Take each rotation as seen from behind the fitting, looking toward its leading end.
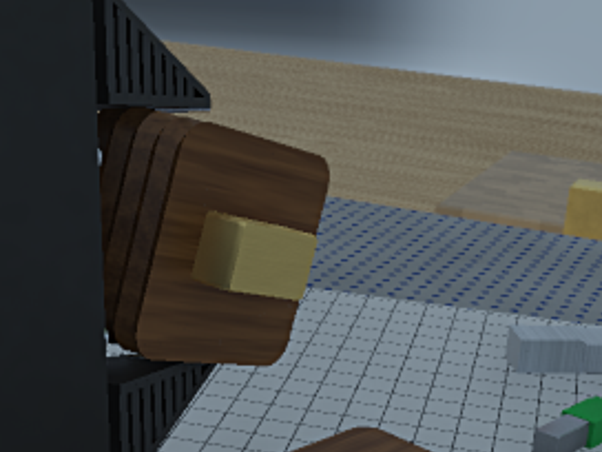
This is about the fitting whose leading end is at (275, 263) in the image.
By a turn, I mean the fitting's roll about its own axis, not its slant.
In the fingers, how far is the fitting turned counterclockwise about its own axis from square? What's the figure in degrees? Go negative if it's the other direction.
11

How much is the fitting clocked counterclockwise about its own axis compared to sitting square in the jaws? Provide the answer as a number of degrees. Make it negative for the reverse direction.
11
